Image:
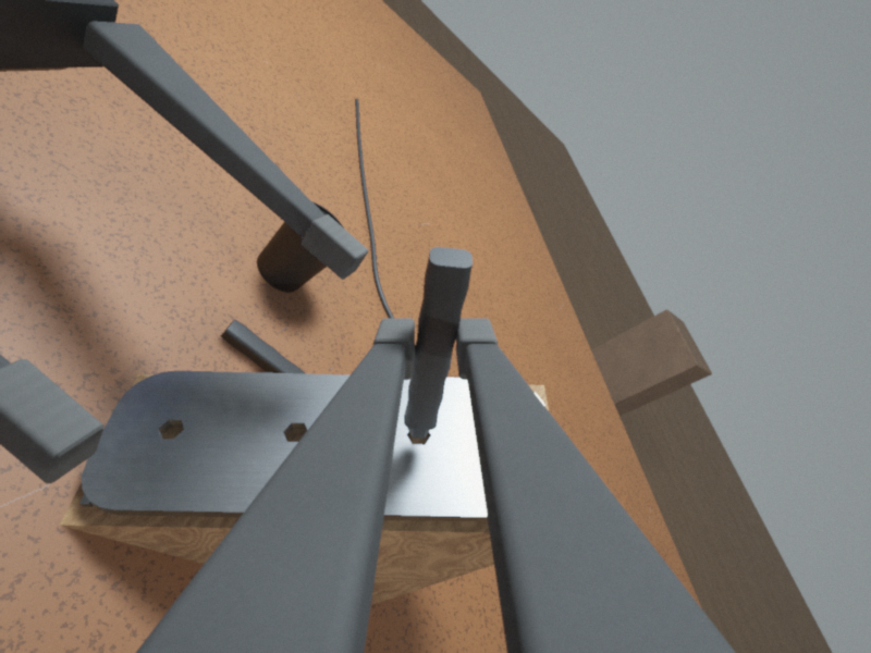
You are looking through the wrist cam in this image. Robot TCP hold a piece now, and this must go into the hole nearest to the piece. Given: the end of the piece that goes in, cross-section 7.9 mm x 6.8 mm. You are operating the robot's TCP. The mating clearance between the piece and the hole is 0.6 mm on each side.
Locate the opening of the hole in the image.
(419, 435)
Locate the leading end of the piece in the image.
(418, 430)
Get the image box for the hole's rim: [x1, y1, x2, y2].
[407, 425, 430, 444]
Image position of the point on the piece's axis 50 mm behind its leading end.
(437, 329)
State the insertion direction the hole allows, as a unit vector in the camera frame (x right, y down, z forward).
[-0.04, 0.69, 0.72]
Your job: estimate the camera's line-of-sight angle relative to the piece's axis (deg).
34 degrees
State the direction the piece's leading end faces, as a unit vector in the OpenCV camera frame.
[-0.13, 0.70, 0.70]
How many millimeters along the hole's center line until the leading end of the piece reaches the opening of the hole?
7.6 mm
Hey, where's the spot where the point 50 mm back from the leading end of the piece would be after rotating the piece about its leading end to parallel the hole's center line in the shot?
(422, 330)
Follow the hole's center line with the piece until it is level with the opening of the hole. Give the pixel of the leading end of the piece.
(418, 441)
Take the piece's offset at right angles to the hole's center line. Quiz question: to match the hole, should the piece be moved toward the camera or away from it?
Away from it
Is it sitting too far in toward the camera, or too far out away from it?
Too far in toward the camera
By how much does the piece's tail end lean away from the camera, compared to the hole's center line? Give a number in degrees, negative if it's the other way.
+1
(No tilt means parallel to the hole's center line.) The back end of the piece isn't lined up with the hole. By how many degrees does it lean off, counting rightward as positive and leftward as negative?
+5°
